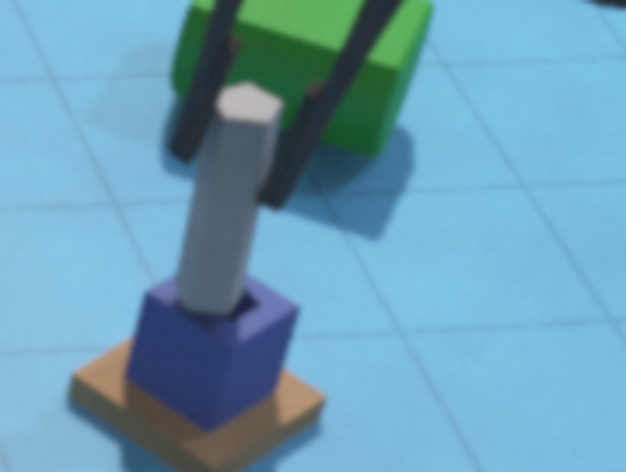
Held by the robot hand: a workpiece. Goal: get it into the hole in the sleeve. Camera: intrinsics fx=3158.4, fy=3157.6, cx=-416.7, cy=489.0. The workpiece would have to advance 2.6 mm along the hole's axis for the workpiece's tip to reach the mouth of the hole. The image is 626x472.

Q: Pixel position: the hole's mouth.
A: (223, 297)

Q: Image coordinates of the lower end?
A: (207, 295)

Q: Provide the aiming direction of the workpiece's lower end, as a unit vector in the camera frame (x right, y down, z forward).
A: [-0.03, 0.76, 0.65]

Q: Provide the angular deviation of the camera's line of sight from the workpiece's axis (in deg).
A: 54.4°

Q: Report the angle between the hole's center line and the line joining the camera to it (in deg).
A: 53.9°

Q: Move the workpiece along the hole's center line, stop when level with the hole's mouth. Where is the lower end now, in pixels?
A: (204, 306)

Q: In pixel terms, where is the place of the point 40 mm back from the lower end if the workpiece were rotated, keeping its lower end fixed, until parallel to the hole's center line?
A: (252, 126)

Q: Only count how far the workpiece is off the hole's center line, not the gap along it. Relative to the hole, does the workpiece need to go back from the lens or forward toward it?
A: Back from the lens, 4.1 mm.

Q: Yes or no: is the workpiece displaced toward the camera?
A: Yes

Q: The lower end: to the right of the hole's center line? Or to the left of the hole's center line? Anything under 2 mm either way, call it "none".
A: Left

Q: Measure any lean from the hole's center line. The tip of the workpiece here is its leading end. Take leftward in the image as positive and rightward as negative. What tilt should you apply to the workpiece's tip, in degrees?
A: 2.7°

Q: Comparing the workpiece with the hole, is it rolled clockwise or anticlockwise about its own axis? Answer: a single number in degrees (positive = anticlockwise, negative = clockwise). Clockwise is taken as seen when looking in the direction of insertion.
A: 18.4

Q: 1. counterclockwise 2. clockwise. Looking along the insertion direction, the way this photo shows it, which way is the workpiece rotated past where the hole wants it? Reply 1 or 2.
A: 1
